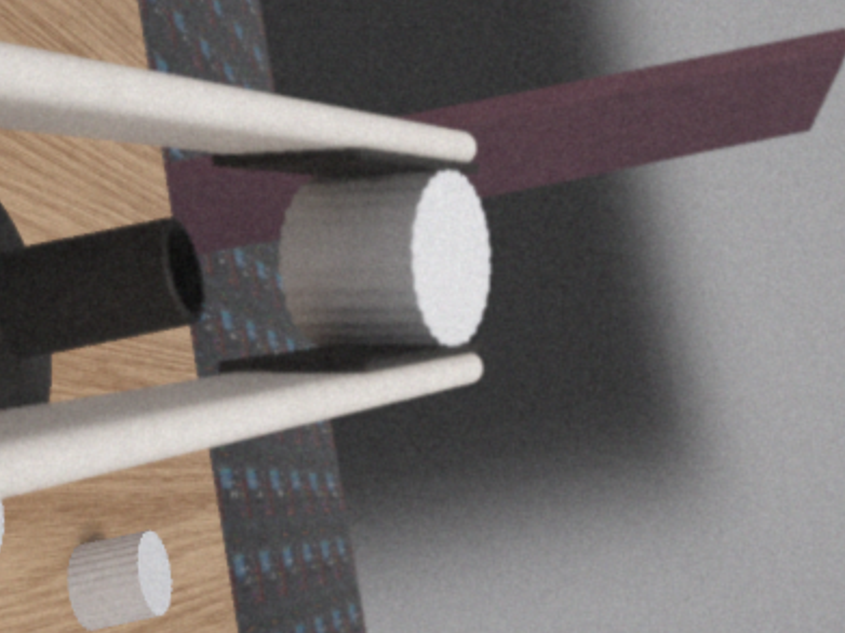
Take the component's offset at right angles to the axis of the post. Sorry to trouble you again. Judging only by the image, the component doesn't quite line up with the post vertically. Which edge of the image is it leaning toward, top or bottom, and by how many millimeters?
Bottom, 2 mm

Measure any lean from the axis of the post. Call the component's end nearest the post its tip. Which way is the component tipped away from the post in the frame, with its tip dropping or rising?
rising

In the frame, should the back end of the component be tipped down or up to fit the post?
up

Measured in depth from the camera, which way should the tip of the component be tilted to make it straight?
Toward the camera

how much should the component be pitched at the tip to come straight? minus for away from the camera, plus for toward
+20°

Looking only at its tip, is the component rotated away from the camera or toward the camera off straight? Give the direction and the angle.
Away from the camera, 20°

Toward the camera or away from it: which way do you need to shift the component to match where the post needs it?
Toward

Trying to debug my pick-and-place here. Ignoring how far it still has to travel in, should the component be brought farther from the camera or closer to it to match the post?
Closer

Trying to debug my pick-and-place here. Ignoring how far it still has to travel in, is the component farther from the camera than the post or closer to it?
Farther
